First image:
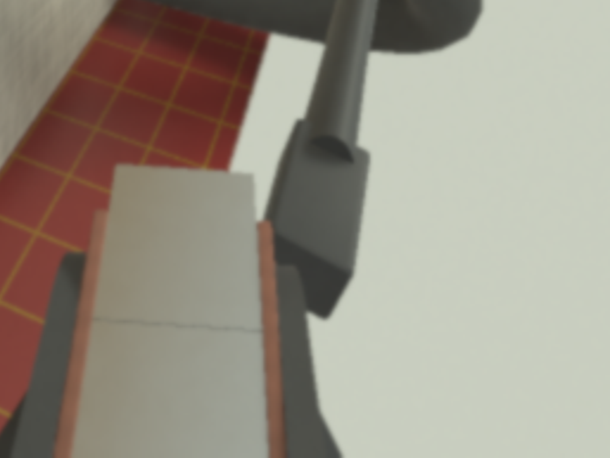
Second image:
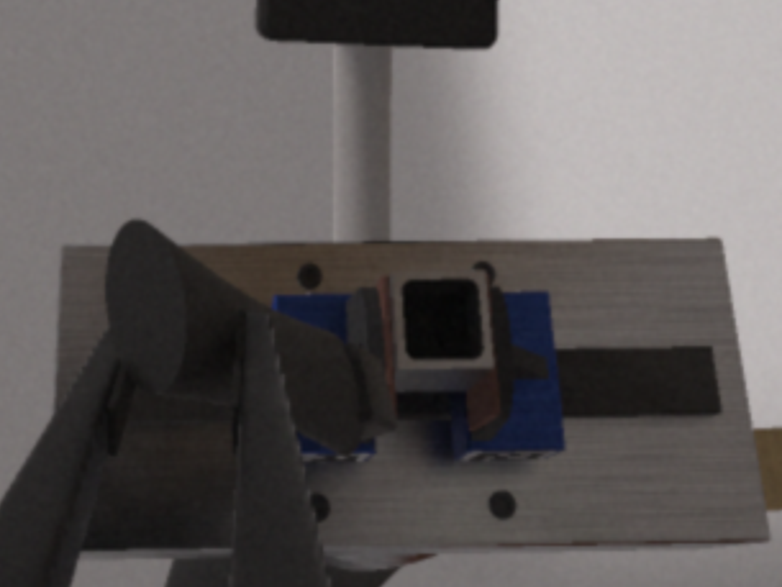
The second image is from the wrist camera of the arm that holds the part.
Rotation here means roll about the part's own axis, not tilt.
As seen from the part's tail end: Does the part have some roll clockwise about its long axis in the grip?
No
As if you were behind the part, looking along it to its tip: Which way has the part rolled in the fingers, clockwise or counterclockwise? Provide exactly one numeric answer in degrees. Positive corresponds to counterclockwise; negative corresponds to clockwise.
11
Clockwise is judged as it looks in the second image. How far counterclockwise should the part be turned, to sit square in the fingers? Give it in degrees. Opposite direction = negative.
-11
